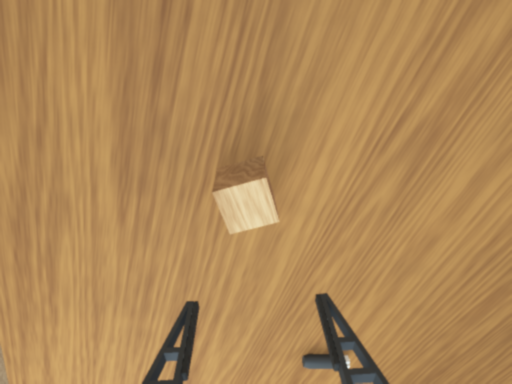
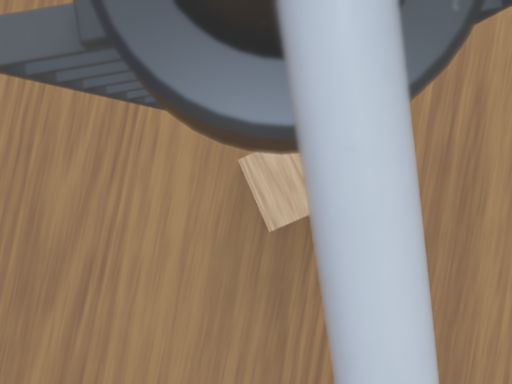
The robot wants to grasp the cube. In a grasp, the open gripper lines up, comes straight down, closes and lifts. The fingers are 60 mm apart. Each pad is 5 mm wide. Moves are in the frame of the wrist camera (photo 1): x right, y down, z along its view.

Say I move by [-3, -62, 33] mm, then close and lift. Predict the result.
It's held firmly, and lifts cleanly.

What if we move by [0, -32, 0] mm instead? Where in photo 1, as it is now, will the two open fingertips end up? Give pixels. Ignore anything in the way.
[199, 241] and [315, 234]

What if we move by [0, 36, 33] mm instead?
[209, 338] and [304, 333]
